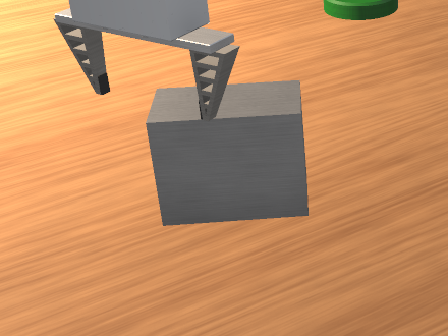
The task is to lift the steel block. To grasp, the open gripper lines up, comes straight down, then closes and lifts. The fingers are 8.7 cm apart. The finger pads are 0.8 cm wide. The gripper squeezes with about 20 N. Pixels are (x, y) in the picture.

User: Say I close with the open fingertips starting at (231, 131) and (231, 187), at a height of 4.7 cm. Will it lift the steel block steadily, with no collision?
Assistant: No
